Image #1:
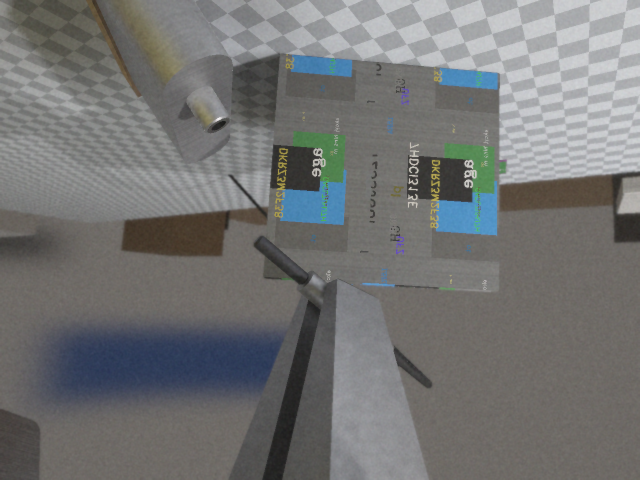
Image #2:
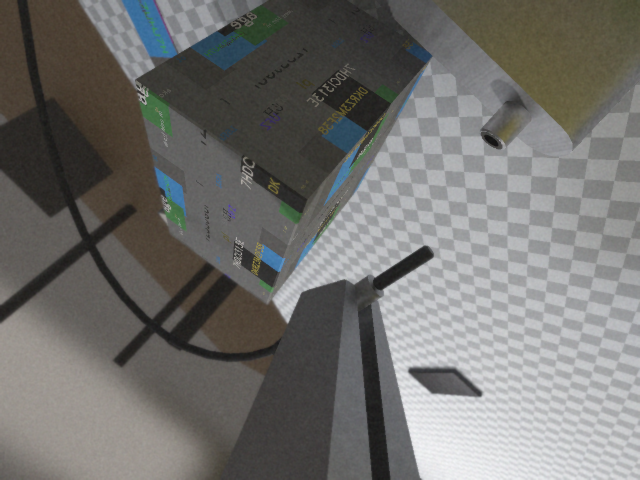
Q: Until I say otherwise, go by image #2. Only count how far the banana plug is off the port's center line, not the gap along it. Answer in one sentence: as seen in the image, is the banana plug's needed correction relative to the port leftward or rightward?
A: Its needed correction is leftward.

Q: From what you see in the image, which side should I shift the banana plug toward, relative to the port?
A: The left

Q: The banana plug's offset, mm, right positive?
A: 7.8 mm

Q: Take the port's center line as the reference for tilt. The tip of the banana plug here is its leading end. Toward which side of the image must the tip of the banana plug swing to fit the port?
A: Left

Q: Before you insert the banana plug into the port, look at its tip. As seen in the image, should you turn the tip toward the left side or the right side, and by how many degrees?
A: The left side, 13.5 degrees

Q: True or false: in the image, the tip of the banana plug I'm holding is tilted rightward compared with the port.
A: True

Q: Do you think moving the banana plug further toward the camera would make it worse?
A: Yes

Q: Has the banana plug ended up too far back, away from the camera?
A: No

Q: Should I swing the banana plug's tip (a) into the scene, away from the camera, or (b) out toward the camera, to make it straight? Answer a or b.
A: a

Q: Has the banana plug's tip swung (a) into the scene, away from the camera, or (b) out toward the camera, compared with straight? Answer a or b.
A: b
